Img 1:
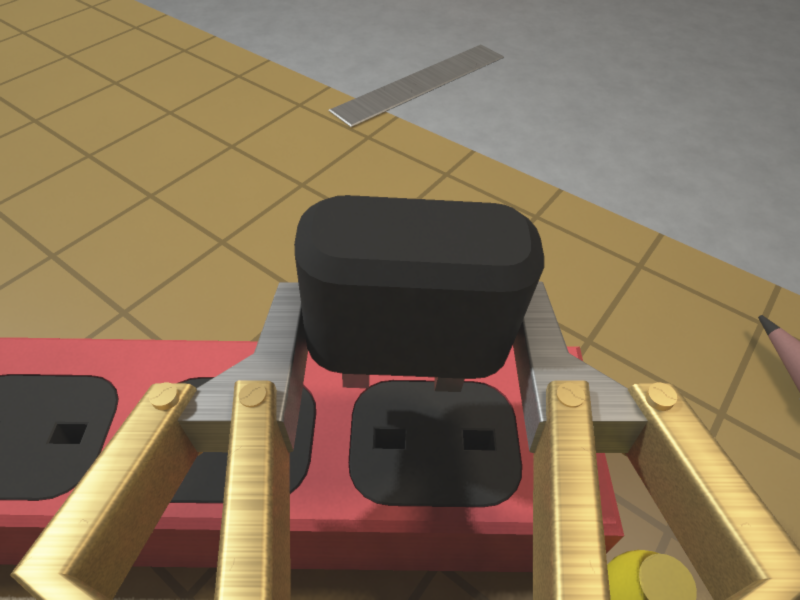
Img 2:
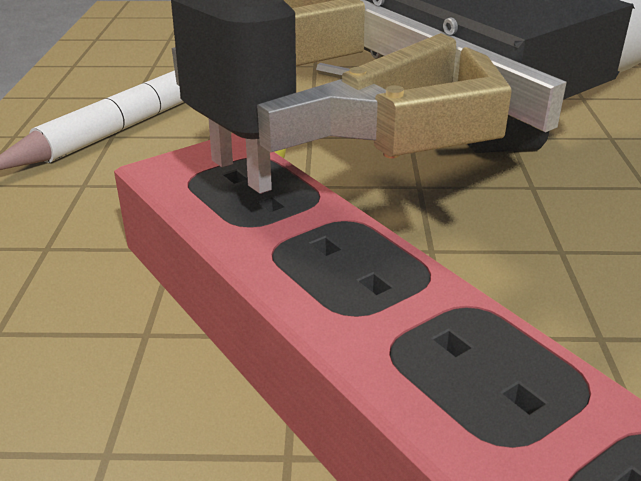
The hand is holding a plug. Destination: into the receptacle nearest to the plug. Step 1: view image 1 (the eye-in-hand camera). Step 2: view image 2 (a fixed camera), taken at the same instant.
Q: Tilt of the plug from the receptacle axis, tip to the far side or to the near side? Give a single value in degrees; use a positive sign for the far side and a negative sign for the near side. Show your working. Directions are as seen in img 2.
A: Tip at (240, 175)
50 mm back along its center line: (230, 4)
If it were straight, that would be at (227, 7)
The difference has a component of 3.4 px to the far side
At about 1.09 px/mm, that's 3.4 / 1.09 = 3.1 mm
Its top leans asin(3.1 / 50) = 4° that way, so its tip points to the near side
Answer: -4
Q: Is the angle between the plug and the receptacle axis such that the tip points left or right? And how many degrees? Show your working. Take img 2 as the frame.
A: Tip at (240, 175)
50 mm back along its center line: (230, 4)
If it were straight, that would be at (227, 7)
The difference has a component of 2.8 px right
At about 3.81 px/mm, that's 2.8 / 3.81 = 0.7 mm
Its top leans asin(0.7 / 50) = 1° that way, so its tip points left
Answer: left, 1°
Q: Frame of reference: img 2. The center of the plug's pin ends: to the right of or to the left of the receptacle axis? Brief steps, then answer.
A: Tip at (240, 175), receptacle at (252, 189)
Gap along the axis ≈ 11.5 mm
Pushed straight in, it lands at (242, 208)
Its miss has a component of 11.2 px left
Scale that way ≈ 3.18 px/mm
Offset = 11.2 / 3.18 = 3.5 mm
Answer: left
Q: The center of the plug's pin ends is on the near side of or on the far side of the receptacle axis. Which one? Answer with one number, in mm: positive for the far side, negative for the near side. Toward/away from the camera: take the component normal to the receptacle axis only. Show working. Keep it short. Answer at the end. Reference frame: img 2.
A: Img 2: tip at (240, 175), receptacle at (252, 189)
Img 1: tip at (401, 383), receptacle at (434, 438)
Let g be the gap along the axis, d the offset away from img 2's camera, and s the offset to the right in img 2
s ≈ -3.5 mm
In img 2 it looks 4.3 mm out along the axis: 0.87 g + 0.49 d = 4.3
In img 1 it looks -9.6 mm across the axis (right is positive): 0.94 d - 0.35 s = -9.6
Solving: g = 11.4 mm, d = -11.5 mm
Answer: -11.5
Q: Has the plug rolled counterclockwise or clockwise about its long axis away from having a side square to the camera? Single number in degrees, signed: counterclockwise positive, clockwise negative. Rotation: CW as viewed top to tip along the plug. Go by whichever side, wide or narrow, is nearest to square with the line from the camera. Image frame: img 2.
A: +29
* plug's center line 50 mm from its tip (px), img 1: (420, 241)
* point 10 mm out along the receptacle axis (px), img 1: (437, 419)
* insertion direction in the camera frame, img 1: [-0.01, 0.64, 0.77]
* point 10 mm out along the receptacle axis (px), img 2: (251, 161)
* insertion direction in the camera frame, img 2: [0.01, 0.83, 0.55]
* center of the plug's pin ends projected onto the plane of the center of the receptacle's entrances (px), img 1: (401, 407)
